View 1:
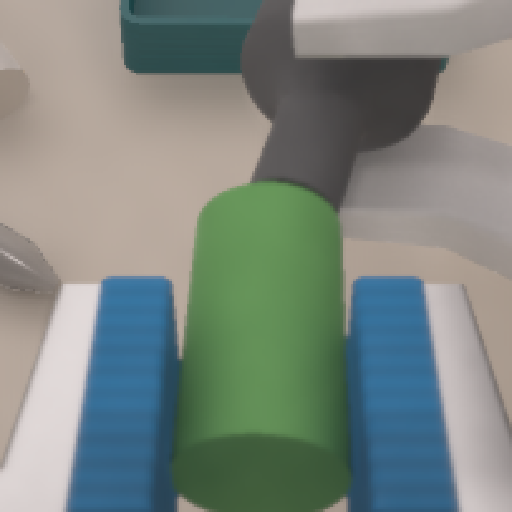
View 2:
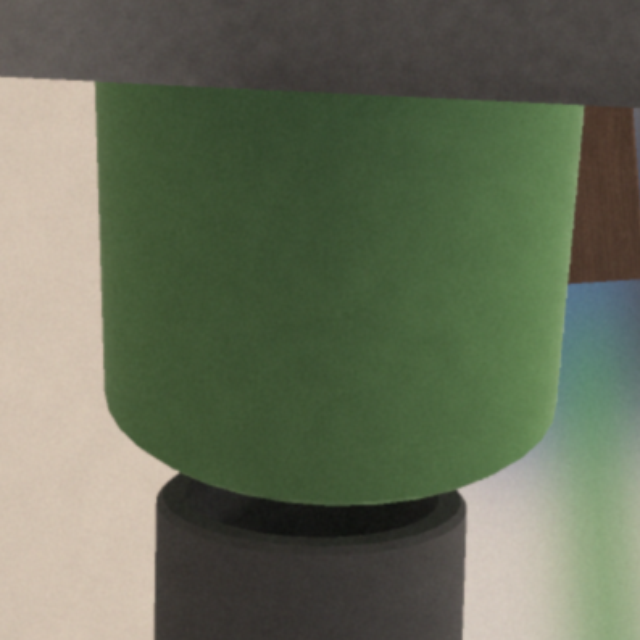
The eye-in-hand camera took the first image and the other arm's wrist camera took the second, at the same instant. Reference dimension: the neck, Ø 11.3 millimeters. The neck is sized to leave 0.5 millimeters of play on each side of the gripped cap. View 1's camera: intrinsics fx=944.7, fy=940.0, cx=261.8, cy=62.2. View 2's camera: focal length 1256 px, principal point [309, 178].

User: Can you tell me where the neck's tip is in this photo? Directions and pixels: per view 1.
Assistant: [289, 211]

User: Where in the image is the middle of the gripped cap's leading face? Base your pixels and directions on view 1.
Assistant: [269, 229]

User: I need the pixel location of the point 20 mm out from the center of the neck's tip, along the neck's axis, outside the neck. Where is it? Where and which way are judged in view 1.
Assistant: [240, 357]

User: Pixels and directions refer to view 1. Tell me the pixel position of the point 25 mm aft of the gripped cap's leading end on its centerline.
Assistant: [261, 434]

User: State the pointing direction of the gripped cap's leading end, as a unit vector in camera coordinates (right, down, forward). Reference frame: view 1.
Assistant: [0.03, -0.64, 0.76]

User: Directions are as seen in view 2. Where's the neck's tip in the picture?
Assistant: [311, 492]

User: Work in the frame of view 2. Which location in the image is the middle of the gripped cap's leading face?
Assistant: [329, 385]

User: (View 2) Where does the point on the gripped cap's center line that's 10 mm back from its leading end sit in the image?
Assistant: [337, 130]

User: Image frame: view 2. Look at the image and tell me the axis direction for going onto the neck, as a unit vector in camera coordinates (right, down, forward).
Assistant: [-0.02, 1.00, 0.07]

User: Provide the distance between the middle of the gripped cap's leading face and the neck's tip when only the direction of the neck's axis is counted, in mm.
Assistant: 3.6 mm

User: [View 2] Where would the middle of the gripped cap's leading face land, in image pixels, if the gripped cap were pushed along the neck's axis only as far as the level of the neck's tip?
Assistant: [327, 480]

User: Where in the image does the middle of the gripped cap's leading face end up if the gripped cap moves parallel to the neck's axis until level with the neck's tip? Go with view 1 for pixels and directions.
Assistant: [277, 206]

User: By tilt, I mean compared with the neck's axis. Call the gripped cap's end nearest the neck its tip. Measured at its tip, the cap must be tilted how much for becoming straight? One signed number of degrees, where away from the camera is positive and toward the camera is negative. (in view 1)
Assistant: -4.2°

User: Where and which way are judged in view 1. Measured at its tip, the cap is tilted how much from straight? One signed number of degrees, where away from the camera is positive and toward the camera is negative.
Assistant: +4.2°

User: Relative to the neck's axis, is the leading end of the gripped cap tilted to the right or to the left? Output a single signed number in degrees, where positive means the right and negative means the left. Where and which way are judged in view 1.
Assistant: -13.4

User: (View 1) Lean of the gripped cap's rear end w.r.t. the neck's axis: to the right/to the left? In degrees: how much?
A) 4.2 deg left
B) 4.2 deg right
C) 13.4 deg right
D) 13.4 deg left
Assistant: C

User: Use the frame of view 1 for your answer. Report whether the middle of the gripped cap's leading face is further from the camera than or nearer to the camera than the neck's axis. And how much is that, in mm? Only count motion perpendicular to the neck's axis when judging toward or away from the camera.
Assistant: nearer, 0.1 mm

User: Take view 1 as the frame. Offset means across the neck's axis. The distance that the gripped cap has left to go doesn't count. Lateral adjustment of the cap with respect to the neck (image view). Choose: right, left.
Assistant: Right

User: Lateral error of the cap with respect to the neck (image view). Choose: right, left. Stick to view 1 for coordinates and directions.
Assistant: Left

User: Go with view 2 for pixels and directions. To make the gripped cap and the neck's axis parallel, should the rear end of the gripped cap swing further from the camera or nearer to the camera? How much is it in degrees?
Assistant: further, 14.0 deg

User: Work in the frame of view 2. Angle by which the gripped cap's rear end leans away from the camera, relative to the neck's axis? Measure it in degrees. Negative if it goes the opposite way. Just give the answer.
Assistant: -14.0
